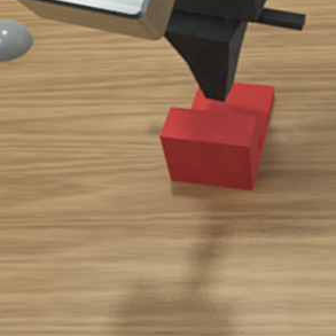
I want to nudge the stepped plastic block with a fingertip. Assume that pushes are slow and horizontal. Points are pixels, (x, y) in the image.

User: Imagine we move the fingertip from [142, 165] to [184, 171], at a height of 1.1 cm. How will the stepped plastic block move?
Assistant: It slides, and turns counterclockwise by about 20° (seen from above).
